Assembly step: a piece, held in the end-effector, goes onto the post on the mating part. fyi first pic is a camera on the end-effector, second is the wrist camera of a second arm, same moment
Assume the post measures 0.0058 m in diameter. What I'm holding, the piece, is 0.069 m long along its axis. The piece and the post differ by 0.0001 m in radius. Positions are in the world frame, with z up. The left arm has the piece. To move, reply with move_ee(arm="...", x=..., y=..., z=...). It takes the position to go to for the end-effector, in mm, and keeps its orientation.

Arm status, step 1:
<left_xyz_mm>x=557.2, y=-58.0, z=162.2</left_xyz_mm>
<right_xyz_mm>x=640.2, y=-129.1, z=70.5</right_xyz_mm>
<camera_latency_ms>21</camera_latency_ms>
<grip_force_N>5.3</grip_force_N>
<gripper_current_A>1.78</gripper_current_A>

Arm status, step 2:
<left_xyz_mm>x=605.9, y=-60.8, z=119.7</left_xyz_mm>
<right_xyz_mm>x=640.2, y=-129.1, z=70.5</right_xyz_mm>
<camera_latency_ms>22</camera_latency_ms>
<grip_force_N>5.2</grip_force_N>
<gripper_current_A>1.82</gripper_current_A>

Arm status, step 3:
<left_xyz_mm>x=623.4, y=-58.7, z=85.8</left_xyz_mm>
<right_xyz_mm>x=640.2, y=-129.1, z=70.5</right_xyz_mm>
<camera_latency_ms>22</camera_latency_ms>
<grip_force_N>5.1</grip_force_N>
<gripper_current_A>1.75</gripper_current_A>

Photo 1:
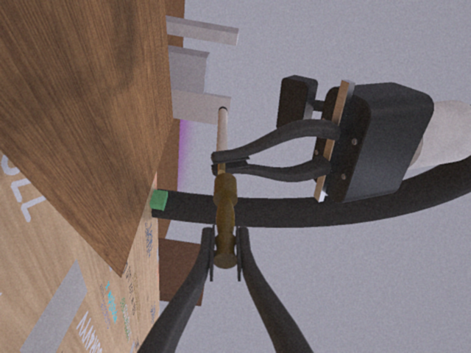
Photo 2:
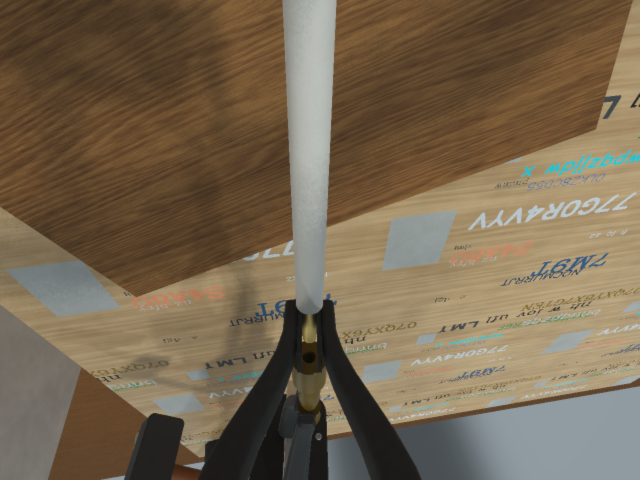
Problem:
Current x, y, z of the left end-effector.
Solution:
x=623.4, y=-58.7, z=85.8
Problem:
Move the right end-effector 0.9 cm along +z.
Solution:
move_ee(arm="right", x=640.2, y=-129.1, z=79.5)
